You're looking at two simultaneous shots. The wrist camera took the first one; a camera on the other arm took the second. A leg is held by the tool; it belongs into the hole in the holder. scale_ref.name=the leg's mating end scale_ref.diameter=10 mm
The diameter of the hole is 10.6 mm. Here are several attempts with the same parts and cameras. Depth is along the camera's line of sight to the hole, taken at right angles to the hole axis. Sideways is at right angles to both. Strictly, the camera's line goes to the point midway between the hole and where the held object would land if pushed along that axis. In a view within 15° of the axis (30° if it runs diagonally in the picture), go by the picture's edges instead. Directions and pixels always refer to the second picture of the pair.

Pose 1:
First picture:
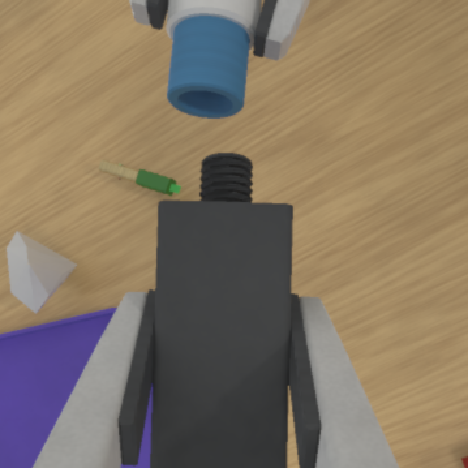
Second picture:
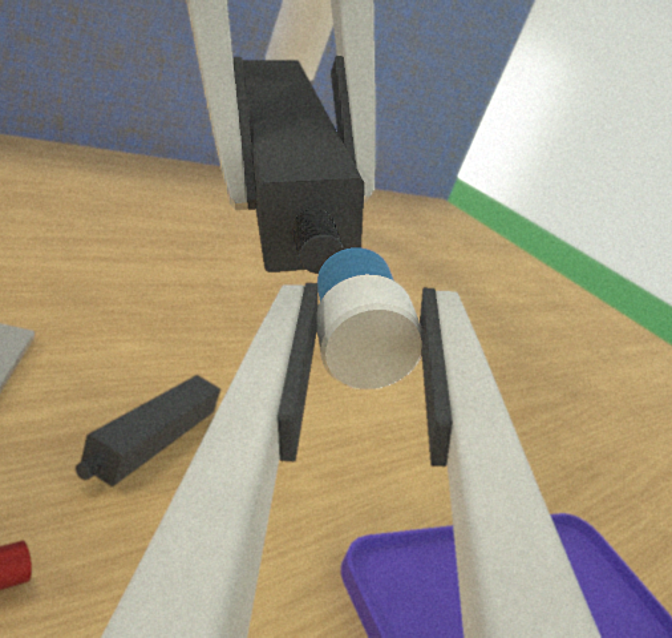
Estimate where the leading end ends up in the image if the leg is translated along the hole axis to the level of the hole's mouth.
(327, 281)

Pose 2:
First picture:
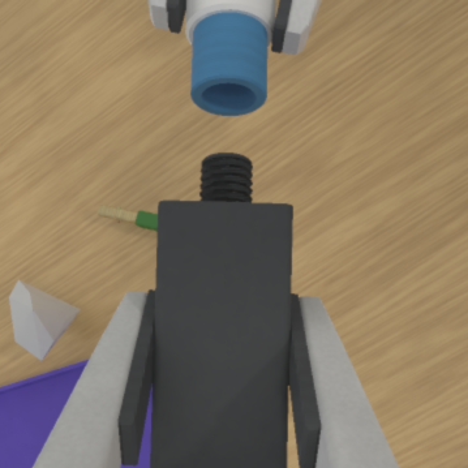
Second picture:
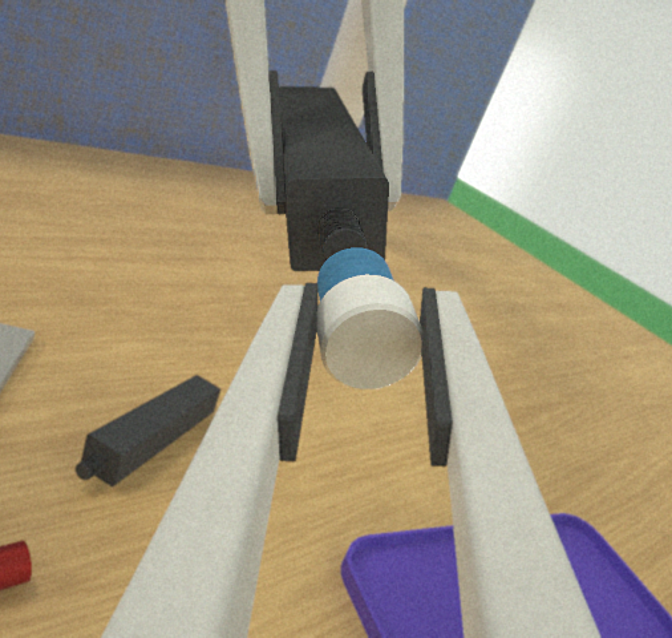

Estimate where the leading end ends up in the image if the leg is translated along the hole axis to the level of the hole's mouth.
(354, 280)

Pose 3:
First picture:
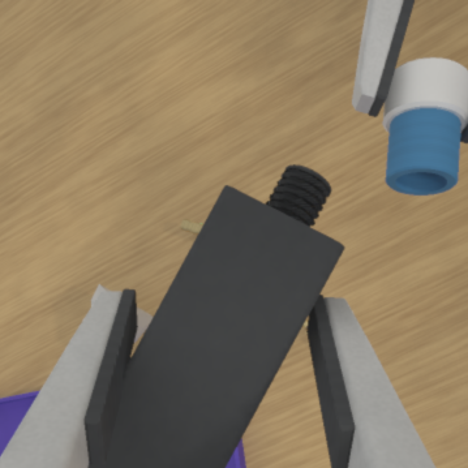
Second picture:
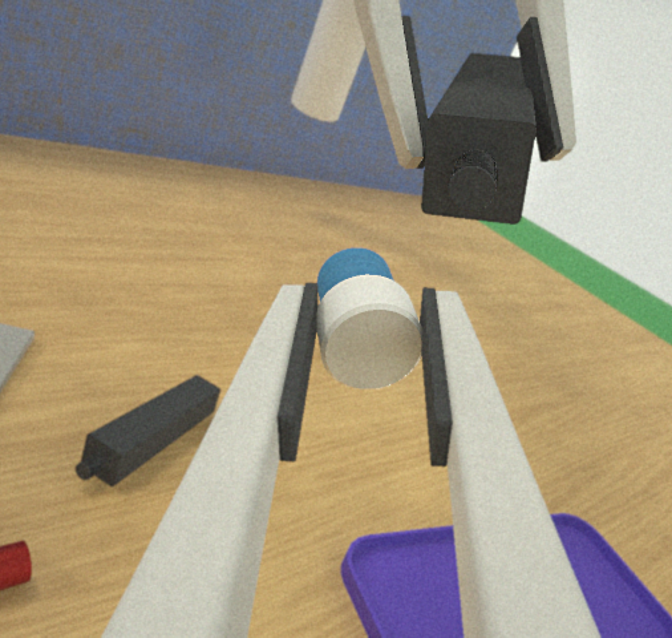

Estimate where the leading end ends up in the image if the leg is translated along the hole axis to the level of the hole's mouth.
(484, 206)

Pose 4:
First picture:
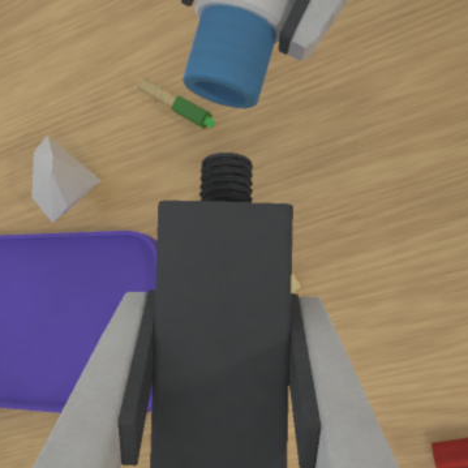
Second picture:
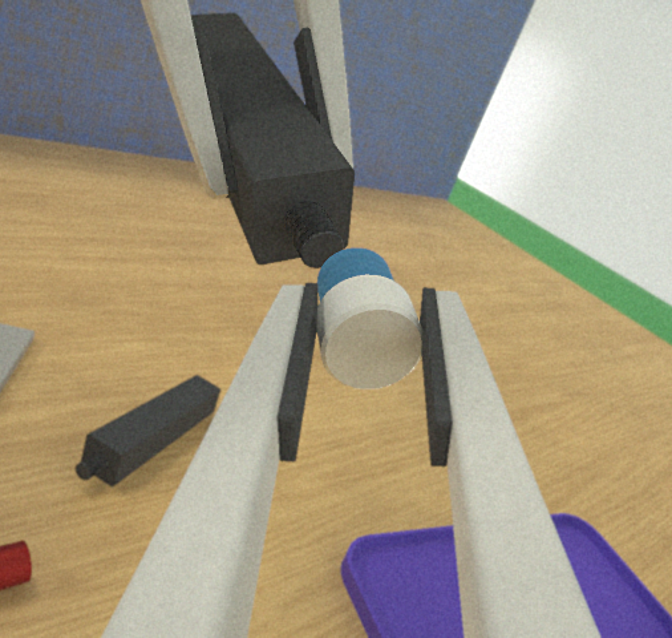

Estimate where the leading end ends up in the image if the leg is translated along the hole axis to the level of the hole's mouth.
(329, 279)
